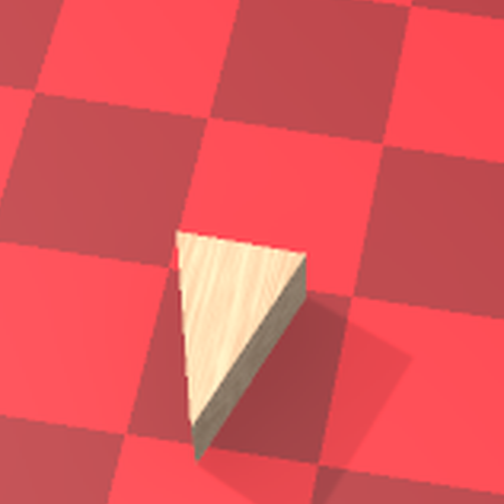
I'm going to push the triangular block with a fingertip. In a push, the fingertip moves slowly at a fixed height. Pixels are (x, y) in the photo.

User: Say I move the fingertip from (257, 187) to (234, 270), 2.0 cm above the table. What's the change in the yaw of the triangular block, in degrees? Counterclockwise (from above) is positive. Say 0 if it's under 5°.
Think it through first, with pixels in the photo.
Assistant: In the photo, it goes mostly down.
The center of mass is at (227, 322). Projected to the push's height, it's at (225, 309).
The push's line passes through the center of mass.
Pushing down, through the center of mass, slides it with almost no turn.
Answer: 0
